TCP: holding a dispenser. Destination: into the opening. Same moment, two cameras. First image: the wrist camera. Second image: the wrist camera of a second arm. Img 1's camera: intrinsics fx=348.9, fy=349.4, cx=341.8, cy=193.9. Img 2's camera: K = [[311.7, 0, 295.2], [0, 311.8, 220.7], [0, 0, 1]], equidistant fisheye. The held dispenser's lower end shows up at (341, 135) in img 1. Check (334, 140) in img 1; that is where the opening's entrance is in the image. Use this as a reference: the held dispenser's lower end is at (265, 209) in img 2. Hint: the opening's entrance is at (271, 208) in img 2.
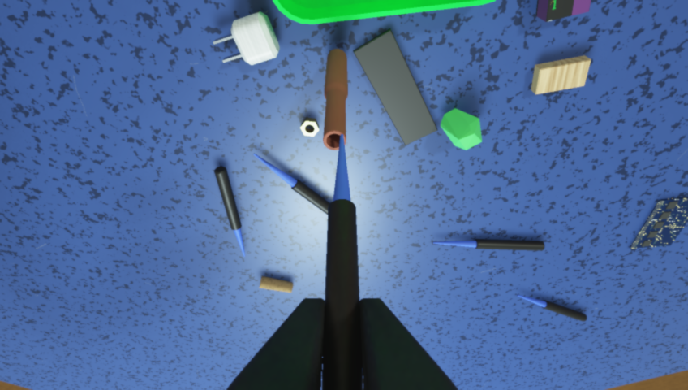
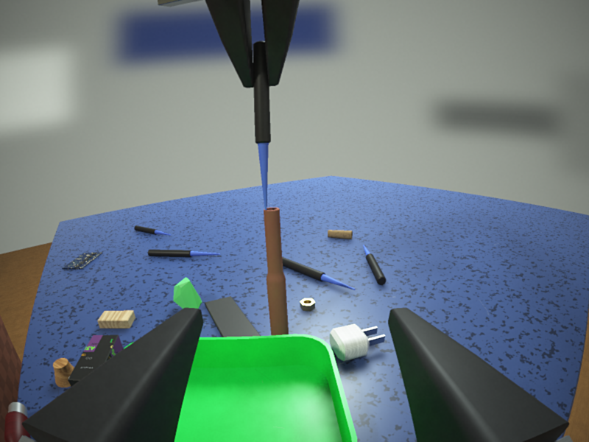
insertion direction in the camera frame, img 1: [0.00, -0.65, 0.76]
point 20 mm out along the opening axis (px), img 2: (269, 180)
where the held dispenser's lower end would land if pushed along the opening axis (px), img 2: (265, 210)
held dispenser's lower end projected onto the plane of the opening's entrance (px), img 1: (341, 135)
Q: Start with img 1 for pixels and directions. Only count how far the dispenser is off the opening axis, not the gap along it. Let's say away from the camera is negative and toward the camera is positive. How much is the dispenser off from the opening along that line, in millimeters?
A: +3.3 mm
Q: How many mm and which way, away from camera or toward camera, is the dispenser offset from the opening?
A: 3.3 mm toward the camera.
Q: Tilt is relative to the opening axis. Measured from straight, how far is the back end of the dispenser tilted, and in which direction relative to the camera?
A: 6°, away from the camera
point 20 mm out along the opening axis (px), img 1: (333, 165)
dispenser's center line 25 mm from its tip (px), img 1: (341, 170)
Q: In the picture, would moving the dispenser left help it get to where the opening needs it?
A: Yes
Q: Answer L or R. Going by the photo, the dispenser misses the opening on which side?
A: R
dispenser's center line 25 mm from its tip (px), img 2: (264, 173)
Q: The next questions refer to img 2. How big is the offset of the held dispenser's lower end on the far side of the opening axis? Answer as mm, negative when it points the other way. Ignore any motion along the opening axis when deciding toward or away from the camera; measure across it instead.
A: -2.7
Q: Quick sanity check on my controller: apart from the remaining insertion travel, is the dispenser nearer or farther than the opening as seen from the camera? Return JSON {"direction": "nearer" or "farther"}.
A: {"direction": "nearer"}
